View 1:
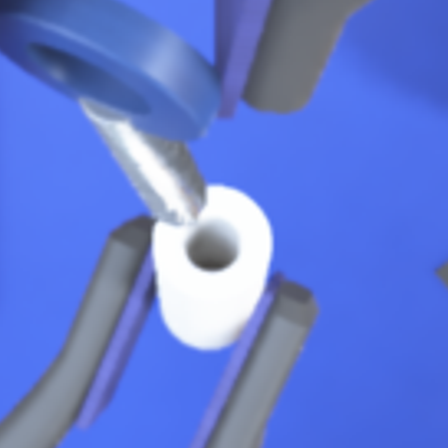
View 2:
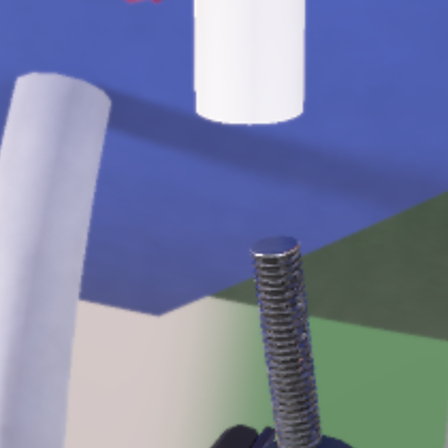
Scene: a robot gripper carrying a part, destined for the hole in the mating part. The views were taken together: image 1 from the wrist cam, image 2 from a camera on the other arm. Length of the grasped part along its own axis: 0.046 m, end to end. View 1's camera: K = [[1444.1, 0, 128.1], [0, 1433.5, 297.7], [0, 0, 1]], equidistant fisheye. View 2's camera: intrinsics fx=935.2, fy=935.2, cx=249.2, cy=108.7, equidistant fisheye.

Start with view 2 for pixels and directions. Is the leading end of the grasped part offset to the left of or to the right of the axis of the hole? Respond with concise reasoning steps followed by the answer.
Tip at (274, 244), hole at (249, 108)
Gap along the axis ≈ 16.3 mm
Pushed straight in, it lands at (276, 111)
Its miss has a component of 26.5 px to the right
Scale that way ≈ 8.89 px/mm
Offset = 26.5 / 8.89 = 3.0 mm
Answer: Right

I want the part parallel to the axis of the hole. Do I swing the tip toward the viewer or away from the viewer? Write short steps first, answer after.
Tip at (274, 244)
20 mm back along its center line: (293, 390)
If it were straight, that would be at (273, 387)
The difference has a component of 5.1 px toward the viewer
At about 4.31 px/mm, that's 5.1 / 4.31 = 1.2 mm
Its tail end leans asin(1.2 / 20) = 3° that way, so its tip points away from the viewer
Answer: Toward

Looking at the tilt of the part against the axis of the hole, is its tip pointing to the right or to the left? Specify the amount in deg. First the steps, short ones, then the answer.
Tip at (274, 244)
20 mm back along its center line: (293, 390)
If it were straight, that would be at (273, 387)
The difference has a component of 20.0 px to the right
At about 7.95 px/mm, that's 20.0 / 7.95 = 2.5 mm
Its tail end leans asin(2.5 / 20) = 7° that way, so its tip points to the left
Answer: Left, 7°

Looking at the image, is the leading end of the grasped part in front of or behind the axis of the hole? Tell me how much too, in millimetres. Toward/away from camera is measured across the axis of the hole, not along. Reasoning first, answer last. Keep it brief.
View 2: tip at (274, 244), hole at (249, 108)
View 1: tip at (179, 199), hole at (212, 242)
Let g be the gap along the axis, d the offset away from view 2's camera, and s the offset to the right in view 2
s ≈ 3.0 mm
In view 2 it looks 16.0 mm out along the axis: 0.96 g - 0.28 d = 16.0
In view 1 it looks 3.9 mm out along the axis: 0.25 g + 0.9 d + 0.37 s = 3.9
Solving: g = 16.3 mm, d = -1.4 mm
Answer: In front, 1.4 mm
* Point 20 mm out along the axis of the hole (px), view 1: (214, 189)
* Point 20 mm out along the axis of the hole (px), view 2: (249, 268)
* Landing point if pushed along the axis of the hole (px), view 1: (181, 241)
